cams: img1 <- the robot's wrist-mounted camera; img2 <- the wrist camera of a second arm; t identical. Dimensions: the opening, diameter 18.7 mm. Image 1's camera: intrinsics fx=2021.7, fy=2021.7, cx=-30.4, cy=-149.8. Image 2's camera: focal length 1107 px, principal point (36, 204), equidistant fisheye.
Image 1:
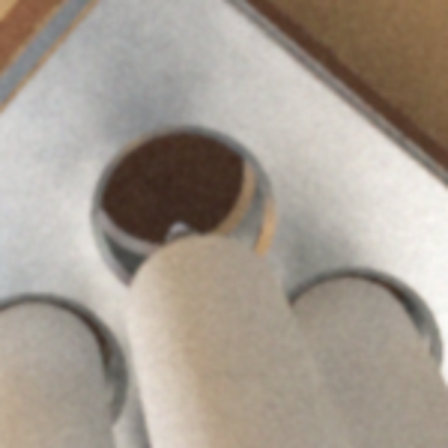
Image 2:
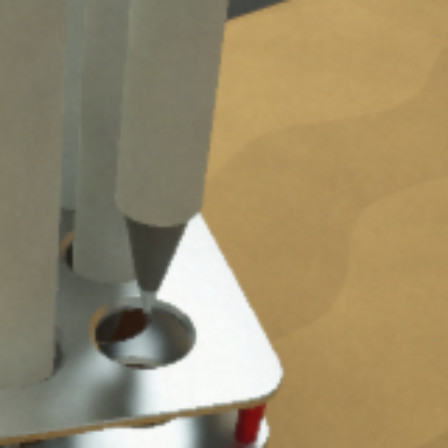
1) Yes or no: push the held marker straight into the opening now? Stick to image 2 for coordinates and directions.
Yes. It's lined up and straight, so guide it straight in.
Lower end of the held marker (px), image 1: (178, 231)
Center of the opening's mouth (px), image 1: (183, 215)
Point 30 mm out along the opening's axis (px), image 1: (215, 308)
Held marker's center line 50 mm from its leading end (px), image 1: (237, 411)
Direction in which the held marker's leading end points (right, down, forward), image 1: [0.00, -0.12, 0.99]
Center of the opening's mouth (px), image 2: (143, 331)
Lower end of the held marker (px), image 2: (146, 310)
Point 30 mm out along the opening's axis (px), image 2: (156, 204)
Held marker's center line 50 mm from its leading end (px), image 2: (171, 79)
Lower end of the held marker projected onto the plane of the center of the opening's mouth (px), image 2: (144, 328)
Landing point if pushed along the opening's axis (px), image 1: (174, 218)
